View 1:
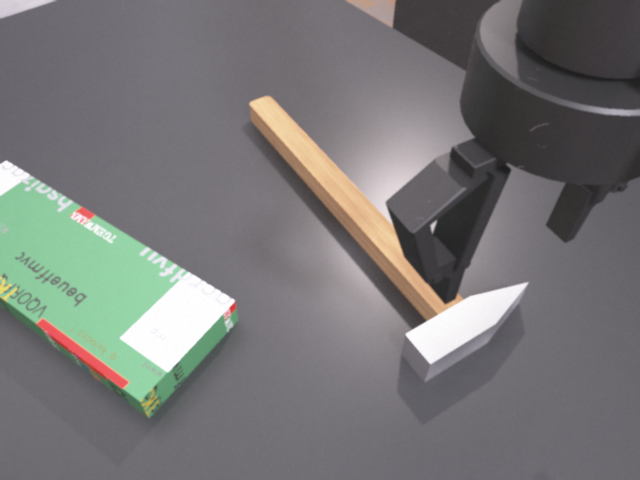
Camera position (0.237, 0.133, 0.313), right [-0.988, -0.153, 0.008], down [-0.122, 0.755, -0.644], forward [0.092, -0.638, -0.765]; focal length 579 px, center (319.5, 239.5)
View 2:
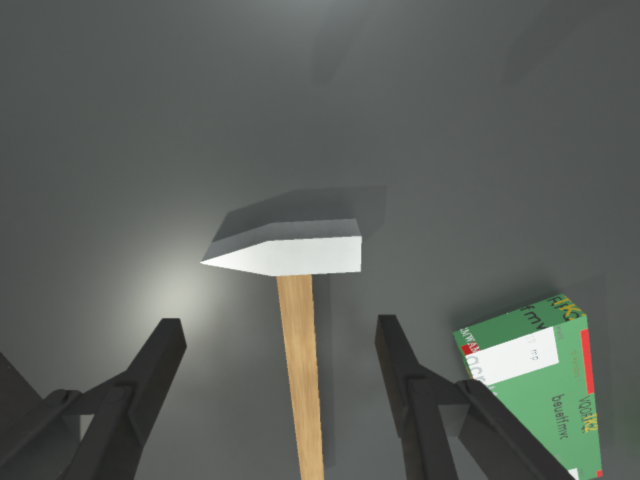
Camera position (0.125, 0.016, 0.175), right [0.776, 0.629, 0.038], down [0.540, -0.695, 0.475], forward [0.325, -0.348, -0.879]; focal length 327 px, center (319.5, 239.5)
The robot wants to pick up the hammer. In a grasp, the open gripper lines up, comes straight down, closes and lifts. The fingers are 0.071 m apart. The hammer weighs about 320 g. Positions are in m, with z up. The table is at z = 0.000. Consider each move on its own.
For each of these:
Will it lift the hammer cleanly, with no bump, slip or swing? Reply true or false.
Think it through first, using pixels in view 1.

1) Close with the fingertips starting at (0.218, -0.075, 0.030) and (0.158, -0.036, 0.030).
Open fingertips: (400, 285) and (504, 355)
Their height above the table: 0.030 m
Way in: clear.
Between the pads: nothing. They close 0.008 m short of it.
Answer: false

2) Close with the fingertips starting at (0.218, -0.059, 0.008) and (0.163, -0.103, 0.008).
Open fingertips: (393, 328) and (483, 282)
Their height above the table: 0.008 m
Way in: clear.
The fingers overlap it by 0.009 m from their tips.
Width at the pads: 0.020 m
Once gripped, the pads press on it head-on.
Weight: about 320 g
Center of mass: (438, 305), 0.003 m horizontally from the middle of where it's gripped
The pads can hold that.
Answer: true
